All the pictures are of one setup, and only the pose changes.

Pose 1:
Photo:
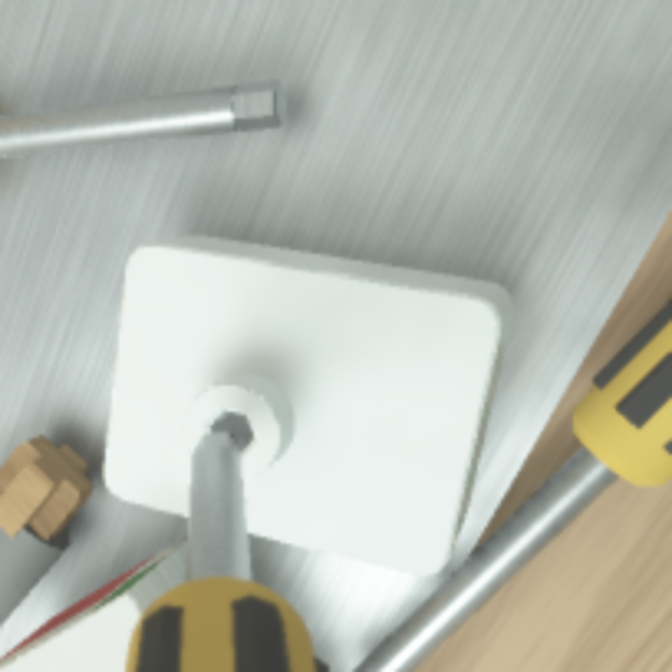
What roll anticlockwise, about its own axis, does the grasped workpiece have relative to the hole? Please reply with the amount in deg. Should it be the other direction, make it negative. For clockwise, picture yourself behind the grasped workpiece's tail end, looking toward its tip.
+8
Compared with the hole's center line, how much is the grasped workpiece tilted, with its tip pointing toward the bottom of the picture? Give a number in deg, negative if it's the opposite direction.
-3
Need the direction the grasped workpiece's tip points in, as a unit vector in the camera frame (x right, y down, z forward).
[0.08, -0.34, 0.94]

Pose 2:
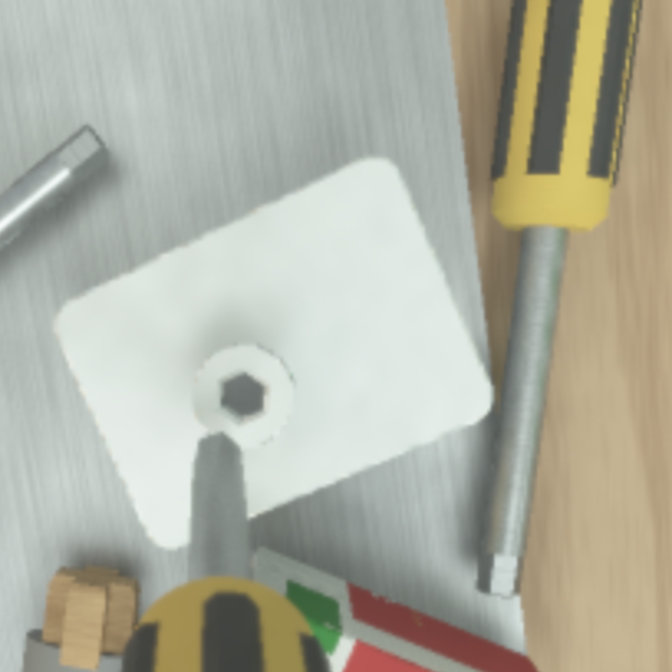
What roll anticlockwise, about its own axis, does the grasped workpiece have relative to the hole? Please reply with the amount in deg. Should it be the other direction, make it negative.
-6
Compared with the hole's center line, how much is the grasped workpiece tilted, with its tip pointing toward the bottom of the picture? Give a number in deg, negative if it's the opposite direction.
-11
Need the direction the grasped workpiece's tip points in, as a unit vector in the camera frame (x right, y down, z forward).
[0.08, -0.34, 0.94]

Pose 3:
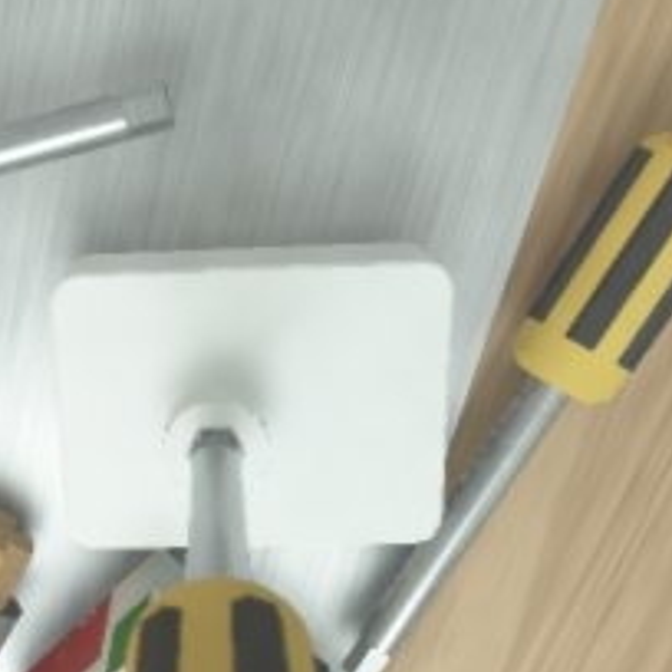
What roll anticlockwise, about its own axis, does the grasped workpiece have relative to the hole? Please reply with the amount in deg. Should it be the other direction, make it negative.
0
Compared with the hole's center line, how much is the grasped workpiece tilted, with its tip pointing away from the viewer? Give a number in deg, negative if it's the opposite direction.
0
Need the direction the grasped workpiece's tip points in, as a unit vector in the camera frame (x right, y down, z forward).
[0.08, -0.34, 0.94]

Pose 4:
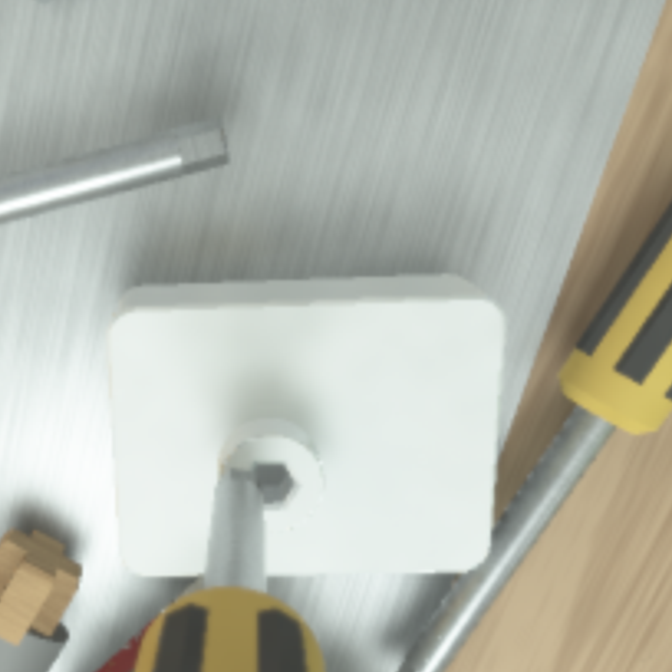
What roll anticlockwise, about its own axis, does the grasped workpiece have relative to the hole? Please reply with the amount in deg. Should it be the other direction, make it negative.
-11
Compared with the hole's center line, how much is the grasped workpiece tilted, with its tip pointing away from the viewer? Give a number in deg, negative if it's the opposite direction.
+4
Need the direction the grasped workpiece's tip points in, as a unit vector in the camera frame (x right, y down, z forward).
[0.12, -0.27, 0.95]

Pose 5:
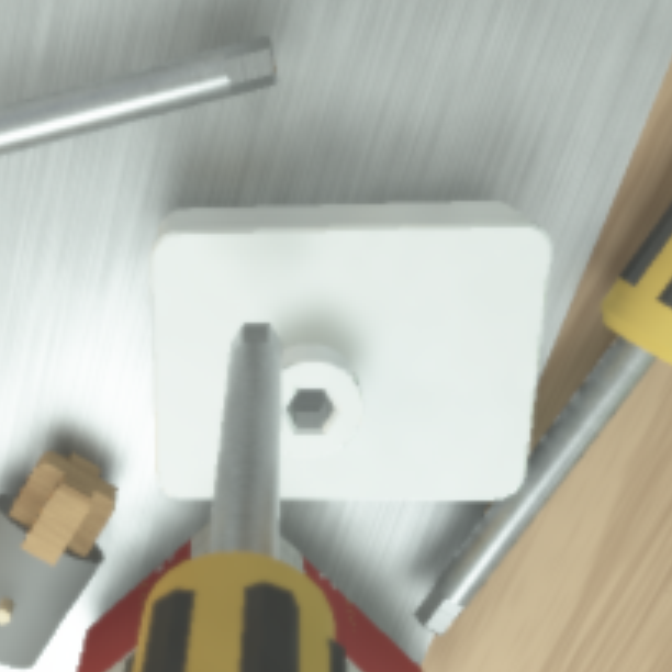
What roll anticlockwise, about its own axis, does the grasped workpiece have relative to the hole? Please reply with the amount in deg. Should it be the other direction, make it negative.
+1
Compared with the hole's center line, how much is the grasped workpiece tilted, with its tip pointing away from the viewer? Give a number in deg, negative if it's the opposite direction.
-8
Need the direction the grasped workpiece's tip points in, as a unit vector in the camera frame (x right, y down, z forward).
[0.13, -0.53, 0.84]

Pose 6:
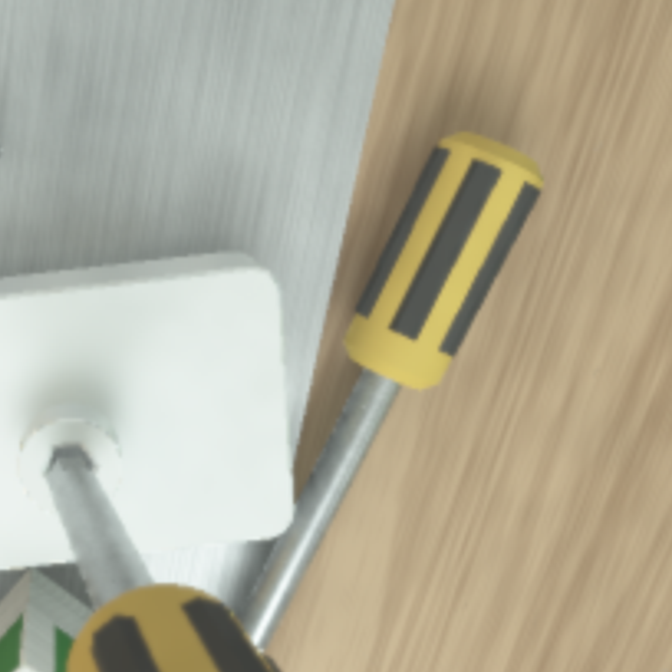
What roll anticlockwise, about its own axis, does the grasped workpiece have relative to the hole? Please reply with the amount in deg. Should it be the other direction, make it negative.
-5
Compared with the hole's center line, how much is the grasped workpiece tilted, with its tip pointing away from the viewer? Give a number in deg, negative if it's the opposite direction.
+1
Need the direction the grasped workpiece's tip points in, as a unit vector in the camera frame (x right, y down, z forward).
[-0.18, -0.30, 0.94]

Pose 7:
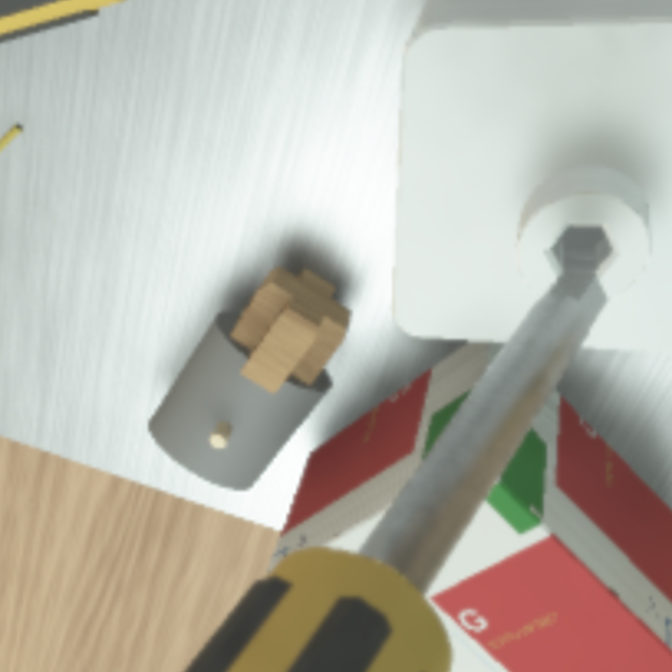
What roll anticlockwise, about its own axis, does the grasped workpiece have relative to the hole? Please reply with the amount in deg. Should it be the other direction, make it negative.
0
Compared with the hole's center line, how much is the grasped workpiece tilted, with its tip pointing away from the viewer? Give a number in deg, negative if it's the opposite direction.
-1
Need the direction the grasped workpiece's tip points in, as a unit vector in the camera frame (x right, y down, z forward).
[0.56, -0.57, 0.60]

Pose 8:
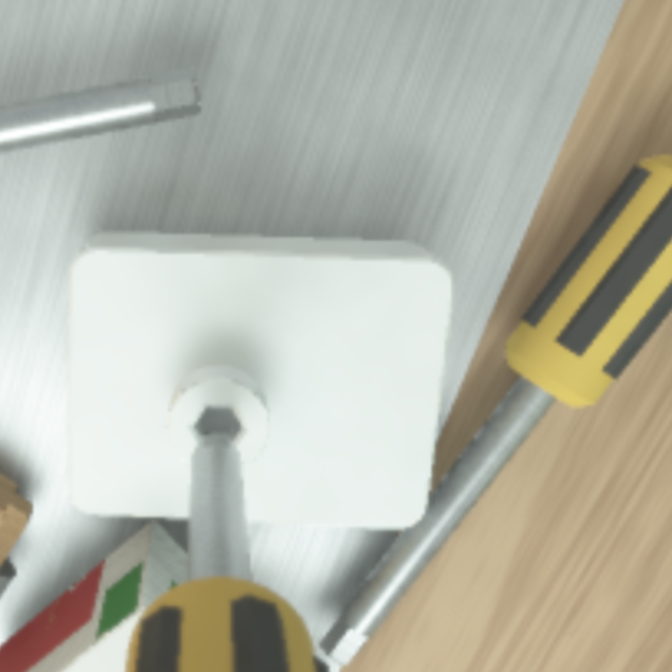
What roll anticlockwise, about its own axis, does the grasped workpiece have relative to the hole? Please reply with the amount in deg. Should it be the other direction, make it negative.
+4
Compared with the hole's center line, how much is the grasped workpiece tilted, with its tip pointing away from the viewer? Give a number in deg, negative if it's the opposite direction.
0
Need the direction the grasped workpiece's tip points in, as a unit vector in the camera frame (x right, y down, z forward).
[0.08, -0.34, 0.94]
